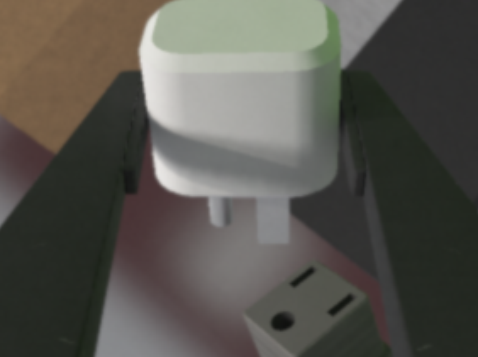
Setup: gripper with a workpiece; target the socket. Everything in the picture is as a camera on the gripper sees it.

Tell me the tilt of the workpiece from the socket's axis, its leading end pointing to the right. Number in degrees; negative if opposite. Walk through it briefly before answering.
Leading end at (249, 221)
30 mm back along its center line: (243, 105)
If it were straight, that would be at (205, 105)
The difference has a component of 35.9 px to the right
At about 5.22 px/mm, that's 35.9 / 5.22 = 6.9 mm
Its rear end leans asin(6.9 / 30) = 13° that way, so its leading end points to the left
Final answer: -13

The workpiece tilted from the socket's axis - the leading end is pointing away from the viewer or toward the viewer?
Away

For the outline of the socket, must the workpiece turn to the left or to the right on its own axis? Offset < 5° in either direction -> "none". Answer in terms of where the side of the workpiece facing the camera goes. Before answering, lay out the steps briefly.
Across its leading end, its midline runs from (211, 220) to (288, 221)
Matched to the socket, that would run from (218, 238) to (280, 204)
So it's rolled about 39° to the left
Final answer: Right

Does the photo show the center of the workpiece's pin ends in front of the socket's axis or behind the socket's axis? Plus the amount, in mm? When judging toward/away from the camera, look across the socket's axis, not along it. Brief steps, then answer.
Leading end at (249, 221), socket at (303, 304)
Gap along the axis ≈ 17.2 mm
Pushed straight in, it lands at (271, 278)
Its miss has a component of 35.4 px away from the viewer
Scale that way ≈ 3.27 px/mm
Offset = 35.4 / 3.27 = 10.8 mm
Final answer: Behind, 10.8 mm
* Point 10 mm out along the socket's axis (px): (291, 270)
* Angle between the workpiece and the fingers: 88°
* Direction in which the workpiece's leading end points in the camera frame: [0.07, 0.81, 0.58]
